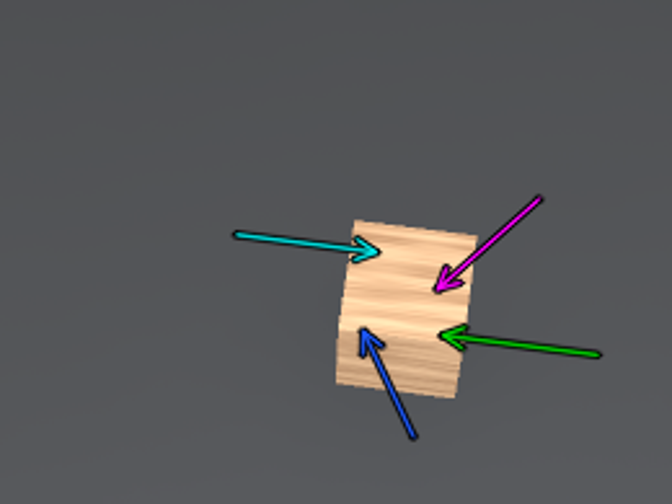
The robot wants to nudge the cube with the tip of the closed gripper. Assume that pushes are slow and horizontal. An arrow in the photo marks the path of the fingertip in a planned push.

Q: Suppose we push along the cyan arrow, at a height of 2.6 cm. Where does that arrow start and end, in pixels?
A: From (236, 234) to (376, 252)

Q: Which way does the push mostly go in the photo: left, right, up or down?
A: right

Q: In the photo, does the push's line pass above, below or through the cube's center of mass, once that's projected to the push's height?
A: Above it

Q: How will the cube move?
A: It slides, and turns clockwise by about 30° (seen from above).
